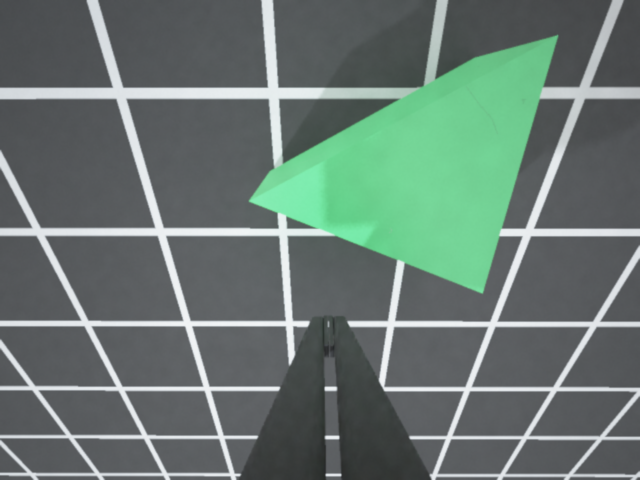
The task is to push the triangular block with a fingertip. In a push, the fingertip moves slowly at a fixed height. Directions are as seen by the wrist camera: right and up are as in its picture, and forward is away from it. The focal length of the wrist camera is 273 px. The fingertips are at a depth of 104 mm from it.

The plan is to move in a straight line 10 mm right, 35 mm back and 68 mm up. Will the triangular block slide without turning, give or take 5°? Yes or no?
No

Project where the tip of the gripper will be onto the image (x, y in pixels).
(372, 92)
